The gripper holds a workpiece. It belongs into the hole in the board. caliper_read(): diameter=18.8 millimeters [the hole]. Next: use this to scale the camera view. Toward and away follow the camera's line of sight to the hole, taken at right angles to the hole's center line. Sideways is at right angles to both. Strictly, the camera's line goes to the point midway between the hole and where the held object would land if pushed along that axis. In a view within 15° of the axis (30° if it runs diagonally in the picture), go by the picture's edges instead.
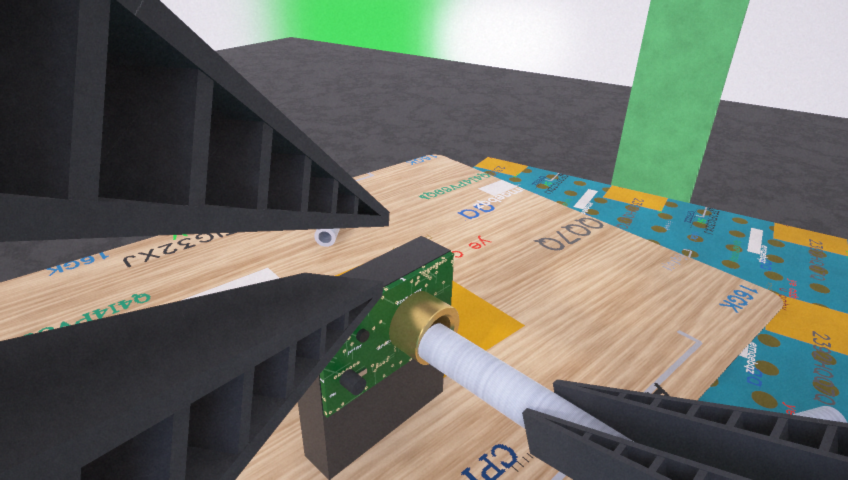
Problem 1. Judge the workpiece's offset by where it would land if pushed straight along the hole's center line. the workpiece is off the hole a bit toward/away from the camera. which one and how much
toward, 3 mm
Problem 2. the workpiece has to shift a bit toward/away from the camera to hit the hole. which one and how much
away, 3 mm
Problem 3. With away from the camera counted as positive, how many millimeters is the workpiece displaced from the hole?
-3 mm
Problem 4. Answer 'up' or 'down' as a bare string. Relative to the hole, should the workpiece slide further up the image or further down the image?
up
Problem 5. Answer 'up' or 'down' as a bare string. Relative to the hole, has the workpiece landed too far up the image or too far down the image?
down
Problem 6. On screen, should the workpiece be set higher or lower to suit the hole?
higher
